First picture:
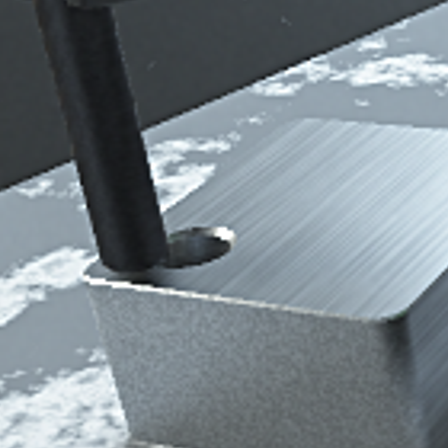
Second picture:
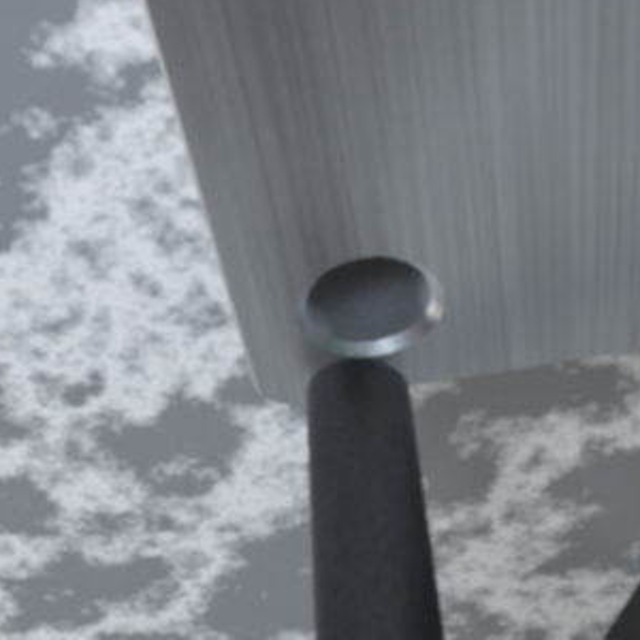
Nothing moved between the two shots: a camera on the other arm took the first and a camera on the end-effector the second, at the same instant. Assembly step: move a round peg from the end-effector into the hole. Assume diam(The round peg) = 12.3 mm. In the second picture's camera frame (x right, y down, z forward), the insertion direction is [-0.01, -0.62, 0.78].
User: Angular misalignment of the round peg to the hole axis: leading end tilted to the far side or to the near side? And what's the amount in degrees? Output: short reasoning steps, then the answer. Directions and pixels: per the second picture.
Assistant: If it were straight, the round peg would be seen about 52° from end-on
It's seen about 46° from end-on
Its rear end leans 52 - 46 = 6° to the near side, so its leading end points to the far side
Answer: 6 degrees to the far side
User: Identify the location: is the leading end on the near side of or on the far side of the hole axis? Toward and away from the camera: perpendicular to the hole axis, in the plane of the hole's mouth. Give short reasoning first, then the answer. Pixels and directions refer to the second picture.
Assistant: The second picture: leading end at [356, 386], hole at [370, 308]
The first picture: leading end at [137, 264], hole at [191, 247]
Let g be the gap along the axis, d the offset away from the second picture's camera, and s the offset to the right in the second picture
s ≈ -3.4 mm
In the second picture it looks 8.8 mm out along the axis: 0.75 g + 0.66 d + 0.01 s = 8.8
In the first picture it looks -1.0 mm out along the axis: 0.91 g - 0.32 d - 0.27 s = -1.0
Solving: g = 1.9 mm, d = 11.3 mm
Answer: Far side
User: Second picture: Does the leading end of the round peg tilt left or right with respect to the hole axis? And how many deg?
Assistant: 4 degrees right
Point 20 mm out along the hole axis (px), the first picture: [166, 148]
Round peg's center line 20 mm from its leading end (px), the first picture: [111, 158]
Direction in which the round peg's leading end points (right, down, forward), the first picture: [0.11, 0.90, 0.41]
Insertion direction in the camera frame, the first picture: [0.08, 0.84, 0.53]
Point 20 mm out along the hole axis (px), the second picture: [403, 455]
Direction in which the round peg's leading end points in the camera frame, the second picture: [0.09, -0.55, 0.83]
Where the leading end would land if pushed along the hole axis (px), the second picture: [354, 374]
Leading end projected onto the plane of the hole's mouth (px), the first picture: [140, 273]
